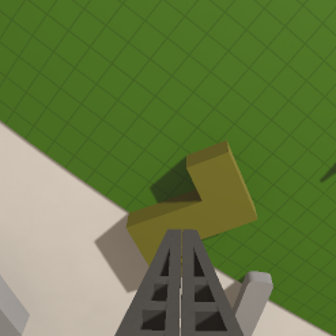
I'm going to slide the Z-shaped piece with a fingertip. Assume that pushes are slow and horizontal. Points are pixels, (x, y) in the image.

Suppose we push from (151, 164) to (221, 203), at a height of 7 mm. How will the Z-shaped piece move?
It slides, and turns clockwise by about 25° (seen from above).
